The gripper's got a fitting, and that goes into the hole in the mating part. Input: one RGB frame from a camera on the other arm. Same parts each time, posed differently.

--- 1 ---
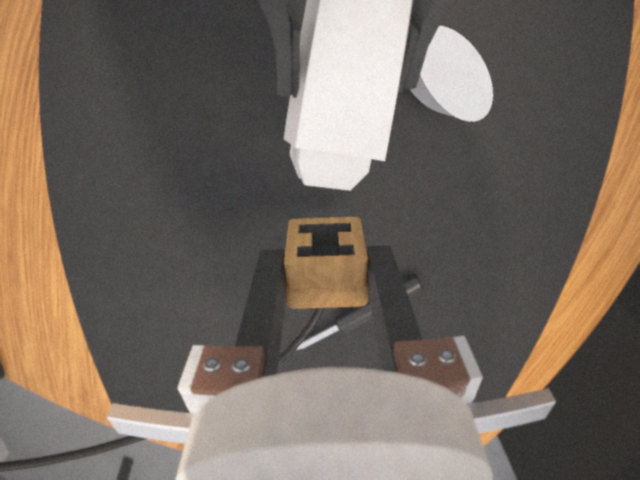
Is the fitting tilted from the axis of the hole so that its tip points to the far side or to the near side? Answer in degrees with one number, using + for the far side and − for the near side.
-17.5
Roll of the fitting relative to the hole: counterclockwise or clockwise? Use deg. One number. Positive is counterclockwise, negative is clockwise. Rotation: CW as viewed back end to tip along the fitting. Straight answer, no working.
+10.0
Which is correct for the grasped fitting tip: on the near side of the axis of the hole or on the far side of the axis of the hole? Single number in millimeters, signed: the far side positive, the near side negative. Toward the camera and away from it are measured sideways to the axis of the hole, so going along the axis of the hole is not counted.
-15
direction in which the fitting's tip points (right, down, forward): [-0.16, 0.93, 0.32]

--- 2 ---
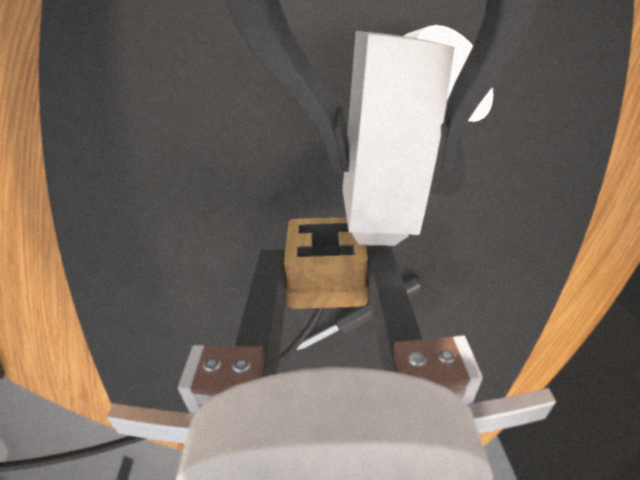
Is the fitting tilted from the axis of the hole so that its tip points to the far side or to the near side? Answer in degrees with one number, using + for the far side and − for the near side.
-1.7
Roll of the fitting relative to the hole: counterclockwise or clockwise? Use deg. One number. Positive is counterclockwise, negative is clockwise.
+0.5
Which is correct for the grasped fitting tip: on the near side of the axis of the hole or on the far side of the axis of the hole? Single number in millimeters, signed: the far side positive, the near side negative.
+2
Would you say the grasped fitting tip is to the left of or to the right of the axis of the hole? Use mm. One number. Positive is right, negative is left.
+20
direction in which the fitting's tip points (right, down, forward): [-0.05, 0.82, 0.58]

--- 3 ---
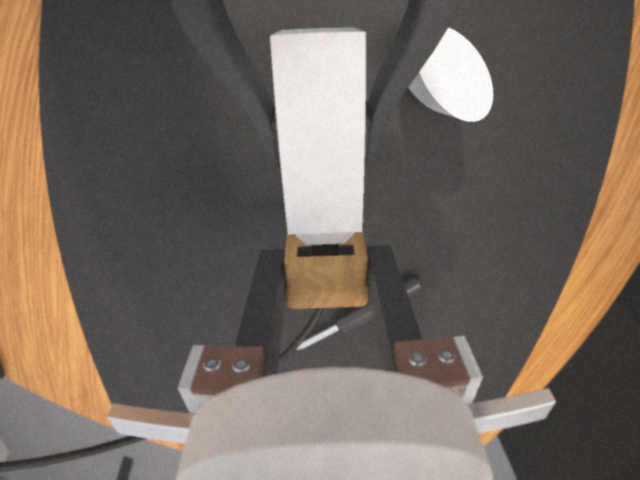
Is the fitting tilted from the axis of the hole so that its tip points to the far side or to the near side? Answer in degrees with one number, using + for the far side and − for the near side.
0.0
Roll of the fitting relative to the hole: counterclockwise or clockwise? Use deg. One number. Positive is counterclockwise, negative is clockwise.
0.0
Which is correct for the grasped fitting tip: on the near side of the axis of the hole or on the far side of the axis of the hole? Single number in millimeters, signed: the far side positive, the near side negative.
0
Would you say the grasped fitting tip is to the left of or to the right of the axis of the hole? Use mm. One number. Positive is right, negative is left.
0
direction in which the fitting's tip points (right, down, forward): [0.03, 0.80, 0.59]

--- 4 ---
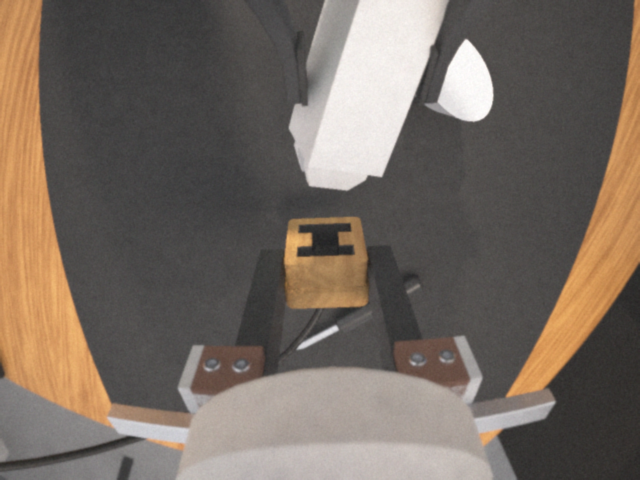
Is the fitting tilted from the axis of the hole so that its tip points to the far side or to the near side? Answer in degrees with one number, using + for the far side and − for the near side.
-0.2
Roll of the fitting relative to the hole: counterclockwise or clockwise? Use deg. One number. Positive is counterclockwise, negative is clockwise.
+15.0
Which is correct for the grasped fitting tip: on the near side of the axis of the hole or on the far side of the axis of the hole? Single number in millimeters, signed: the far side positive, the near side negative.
0
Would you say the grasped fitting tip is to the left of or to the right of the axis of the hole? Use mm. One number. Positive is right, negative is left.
0
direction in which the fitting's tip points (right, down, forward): [-0.28, 0.78, 0.57]

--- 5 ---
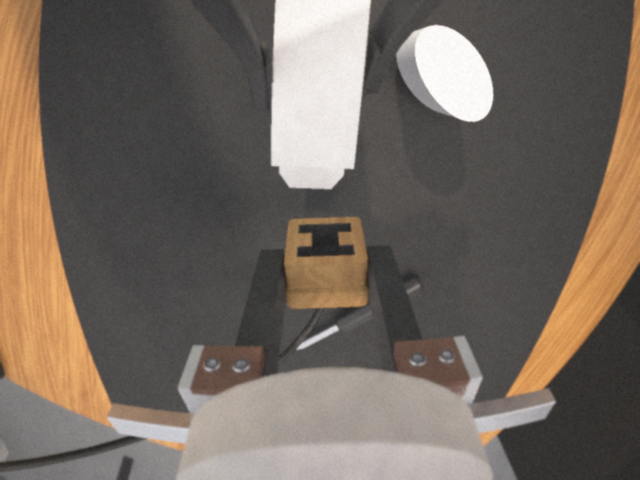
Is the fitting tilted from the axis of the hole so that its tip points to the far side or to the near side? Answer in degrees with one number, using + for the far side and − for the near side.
-2.9
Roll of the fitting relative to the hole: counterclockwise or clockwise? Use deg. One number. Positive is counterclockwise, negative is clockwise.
+1.7
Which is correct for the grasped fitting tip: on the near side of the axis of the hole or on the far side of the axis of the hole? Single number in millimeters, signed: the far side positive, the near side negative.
0
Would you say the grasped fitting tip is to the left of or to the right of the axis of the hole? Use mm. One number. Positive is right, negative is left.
-5
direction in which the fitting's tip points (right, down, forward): [-0.07, 0.83, 0.55]

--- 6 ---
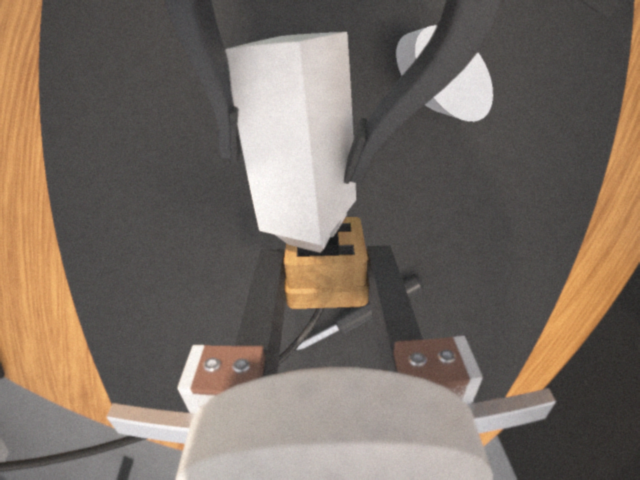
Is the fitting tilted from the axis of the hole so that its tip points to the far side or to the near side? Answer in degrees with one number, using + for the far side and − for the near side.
-0.1
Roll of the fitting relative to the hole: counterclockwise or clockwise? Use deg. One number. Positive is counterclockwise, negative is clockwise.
-27.2
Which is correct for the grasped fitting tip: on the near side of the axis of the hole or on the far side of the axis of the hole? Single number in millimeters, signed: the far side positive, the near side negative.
0
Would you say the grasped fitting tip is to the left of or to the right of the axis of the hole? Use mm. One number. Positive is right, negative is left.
-5
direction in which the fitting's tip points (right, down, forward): [0.08, 0.80, 0.59]

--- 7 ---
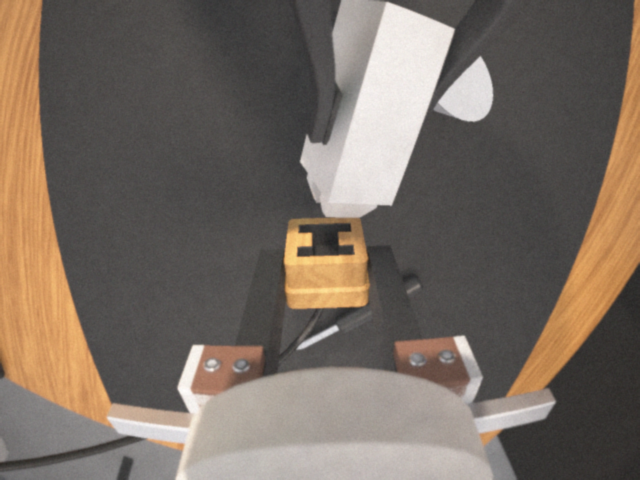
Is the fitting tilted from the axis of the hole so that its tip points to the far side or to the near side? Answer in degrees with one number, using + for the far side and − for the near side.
-1.9
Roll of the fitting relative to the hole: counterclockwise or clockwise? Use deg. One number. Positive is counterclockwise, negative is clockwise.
+19.3
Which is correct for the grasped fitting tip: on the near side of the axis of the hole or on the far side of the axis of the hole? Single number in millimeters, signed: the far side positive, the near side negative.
+4
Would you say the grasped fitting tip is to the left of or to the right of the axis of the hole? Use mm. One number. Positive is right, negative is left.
+5
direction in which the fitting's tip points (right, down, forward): [-0.24, 0.80, 0.55]
